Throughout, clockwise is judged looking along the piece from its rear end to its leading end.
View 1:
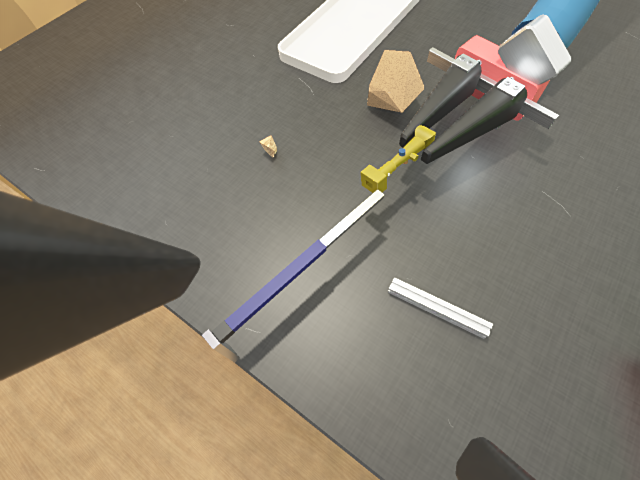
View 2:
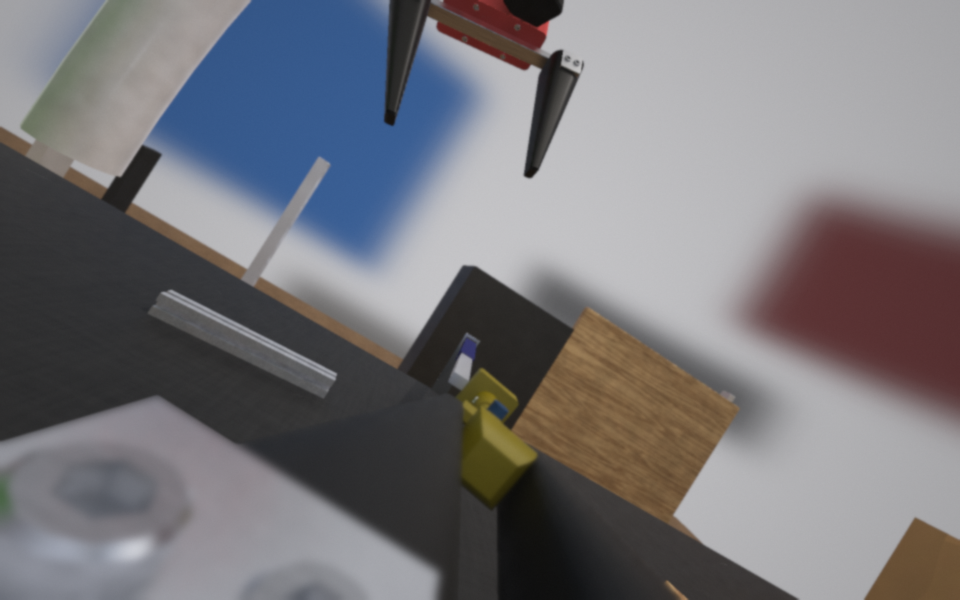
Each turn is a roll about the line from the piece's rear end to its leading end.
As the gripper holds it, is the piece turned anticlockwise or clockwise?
clockwise
